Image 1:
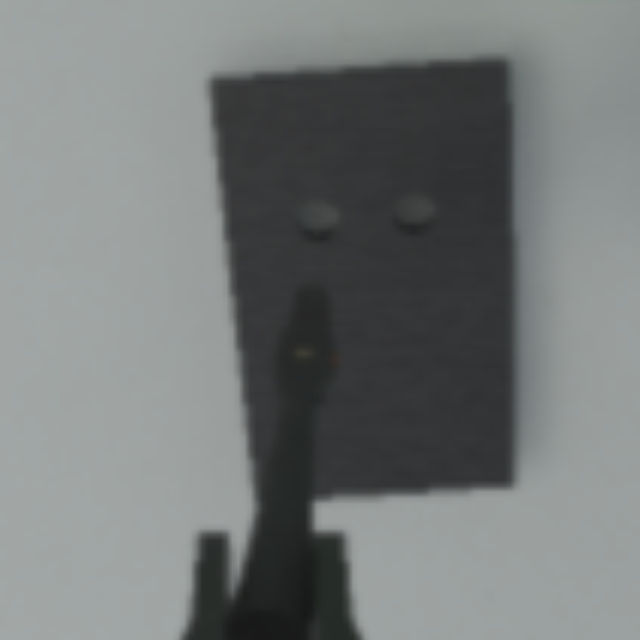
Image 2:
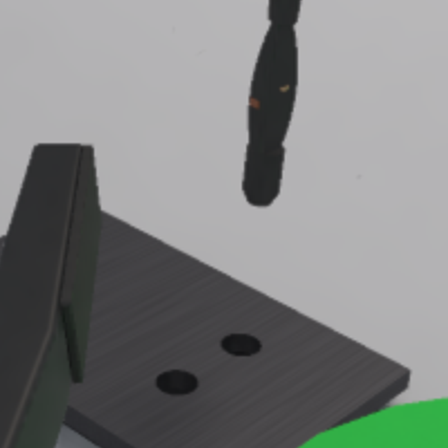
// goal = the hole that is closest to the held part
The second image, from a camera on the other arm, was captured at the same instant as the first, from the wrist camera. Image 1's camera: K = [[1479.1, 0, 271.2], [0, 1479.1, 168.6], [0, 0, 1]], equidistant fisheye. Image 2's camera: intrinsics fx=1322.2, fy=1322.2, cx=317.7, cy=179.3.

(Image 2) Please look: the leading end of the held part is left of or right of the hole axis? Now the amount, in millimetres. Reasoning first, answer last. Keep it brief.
Tip at (259, 201), hole at (241, 344)
Gap along the axis ≈ 28.0 mm
Pushed straight in, it lands at (246, 344)
Its miss has a component of 5.8 px right
Scale that way ≈ 5.82 px/mm
Offset = 5.8 / 5.82 = 1.0 mm
=> right, 1.0 mm
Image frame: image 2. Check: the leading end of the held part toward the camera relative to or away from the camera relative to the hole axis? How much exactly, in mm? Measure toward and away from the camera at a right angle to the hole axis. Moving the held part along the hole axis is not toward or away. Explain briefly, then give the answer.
Image 2: tip at (259, 201), hole at (241, 344)
Image 1: tip at (312, 297), hole at (317, 221)
Let g be the gap along the axis, d the offset away from image 2's camera, and s the offset to the right in image 2
s ≈ 1.0 mm
In image 2 it looks 23.3 mm out along the axis: 0.83 g + 0.56 d = 23.3
In image 1 it looks -0.7 mm across the axis (right is positive): -0.73 d - 0.68 s = -0.7
Solving: g = 28.1 mm, d = 0.0 mm
=> 0.0 mm
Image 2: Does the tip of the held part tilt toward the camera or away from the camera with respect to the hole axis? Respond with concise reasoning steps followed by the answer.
If it were straight, the held part would be seen about 62° from end-on
It's seen about 65° from end-on
Its rear end leans 65 - 62 = 3° away from the camera, so its tip points toward the camera
=> toward
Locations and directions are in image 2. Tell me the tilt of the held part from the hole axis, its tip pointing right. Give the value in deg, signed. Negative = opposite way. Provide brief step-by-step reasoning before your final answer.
Tip at (259, 201)
30 mm back along its center line: (281, 26)
If it were straight, that would be at (274, 28)
The difference has a component of 7.4 px right
At about 6.55 px/mm, that's 7.4 / 6.55 = 1.1 mm
Its rear end leans asin(1.1 / 30) = 2° that way, so its tip points left
=> -2
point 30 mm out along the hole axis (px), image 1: (317, 308)
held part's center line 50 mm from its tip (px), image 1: (287, 494)
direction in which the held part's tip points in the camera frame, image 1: [0.08, -0.39, 0.92]
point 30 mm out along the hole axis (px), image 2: (254, 190)
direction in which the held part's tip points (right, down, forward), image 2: [-0.13, 0.90, 0.41]
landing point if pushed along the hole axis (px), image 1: (313, 217)
